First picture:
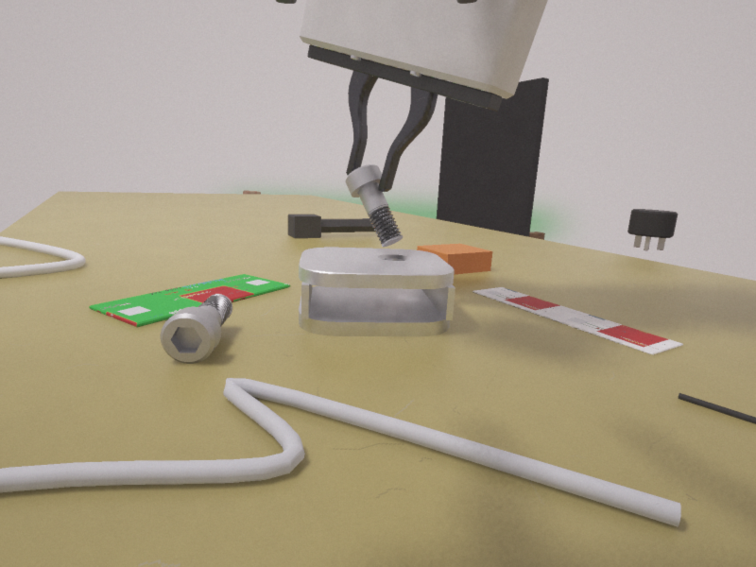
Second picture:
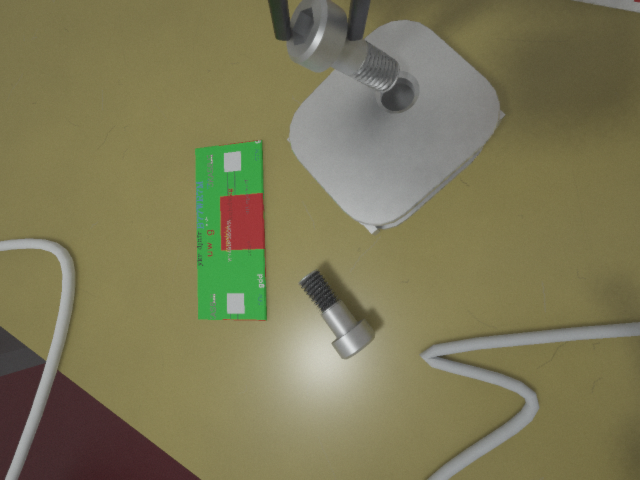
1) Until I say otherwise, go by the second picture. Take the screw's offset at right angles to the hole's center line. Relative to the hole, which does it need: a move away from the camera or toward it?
toward
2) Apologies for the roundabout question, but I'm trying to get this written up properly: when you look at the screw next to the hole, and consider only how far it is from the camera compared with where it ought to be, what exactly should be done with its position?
Move it closer to the camera
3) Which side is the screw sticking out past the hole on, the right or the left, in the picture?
left
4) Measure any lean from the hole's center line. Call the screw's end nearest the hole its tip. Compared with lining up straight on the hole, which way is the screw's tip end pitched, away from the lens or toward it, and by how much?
Toward the lens, 4°
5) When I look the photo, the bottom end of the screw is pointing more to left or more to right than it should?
right
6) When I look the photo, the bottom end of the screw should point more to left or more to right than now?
left
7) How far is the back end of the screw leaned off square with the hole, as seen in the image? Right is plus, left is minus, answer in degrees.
-33°
